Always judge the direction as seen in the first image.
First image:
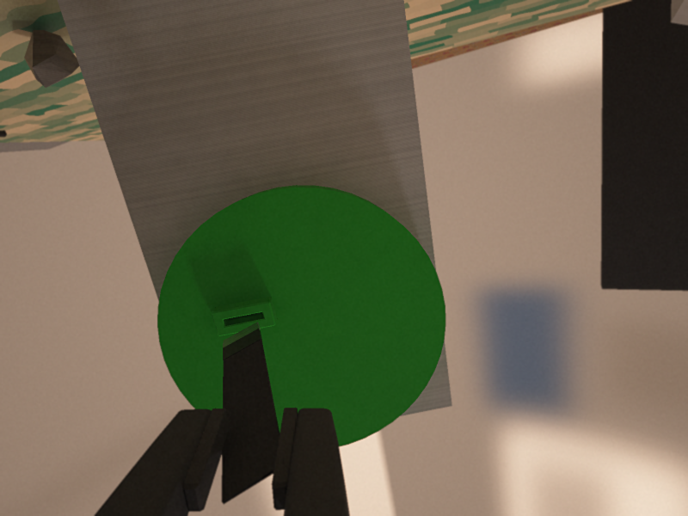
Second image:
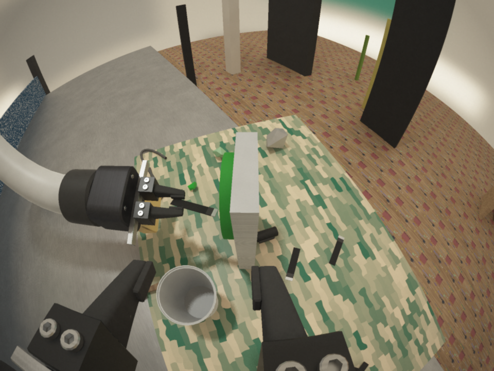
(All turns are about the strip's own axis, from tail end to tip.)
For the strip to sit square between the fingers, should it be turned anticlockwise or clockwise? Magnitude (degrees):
Clockwise, 25°
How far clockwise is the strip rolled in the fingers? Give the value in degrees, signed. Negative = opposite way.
-25
